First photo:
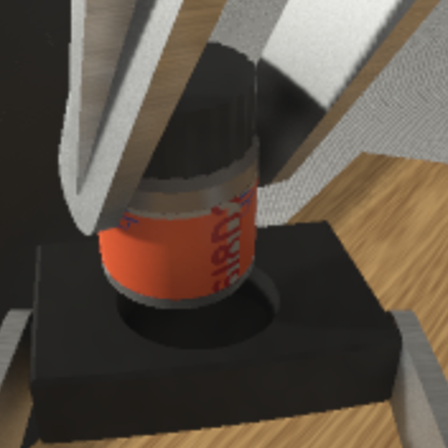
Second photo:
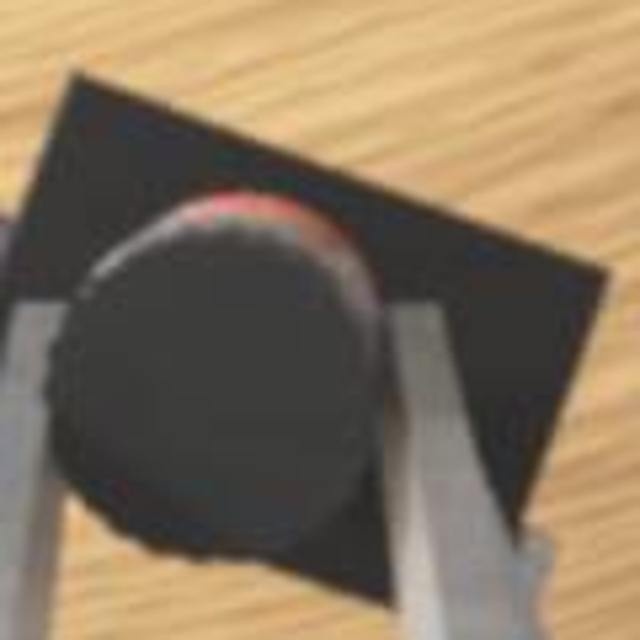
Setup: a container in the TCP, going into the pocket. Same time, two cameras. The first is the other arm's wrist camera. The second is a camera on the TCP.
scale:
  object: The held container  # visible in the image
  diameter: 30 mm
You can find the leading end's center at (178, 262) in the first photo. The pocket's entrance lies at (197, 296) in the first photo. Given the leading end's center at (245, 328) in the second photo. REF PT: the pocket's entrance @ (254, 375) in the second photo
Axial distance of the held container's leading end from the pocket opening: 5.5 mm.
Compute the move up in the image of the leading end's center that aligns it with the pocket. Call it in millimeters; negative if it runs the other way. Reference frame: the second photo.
-5.7
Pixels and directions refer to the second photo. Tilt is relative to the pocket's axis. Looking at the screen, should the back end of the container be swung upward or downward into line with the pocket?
upward
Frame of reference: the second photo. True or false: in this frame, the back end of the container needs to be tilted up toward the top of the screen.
True
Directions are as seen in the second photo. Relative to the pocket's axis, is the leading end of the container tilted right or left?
right
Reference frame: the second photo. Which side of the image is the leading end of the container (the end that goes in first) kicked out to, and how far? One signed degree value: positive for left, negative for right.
-5°
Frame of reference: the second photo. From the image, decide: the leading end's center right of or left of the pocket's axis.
left
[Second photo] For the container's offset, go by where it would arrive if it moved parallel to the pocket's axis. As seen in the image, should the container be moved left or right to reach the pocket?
Right
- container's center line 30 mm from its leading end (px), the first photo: (173, 134)
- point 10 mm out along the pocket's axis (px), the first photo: (197, 255)
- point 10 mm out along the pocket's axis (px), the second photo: (256, 380)
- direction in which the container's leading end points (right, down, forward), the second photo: [0.10, 0.04, 0.99]
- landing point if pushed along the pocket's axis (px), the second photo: (244, 326)
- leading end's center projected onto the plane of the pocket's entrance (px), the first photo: (179, 284)
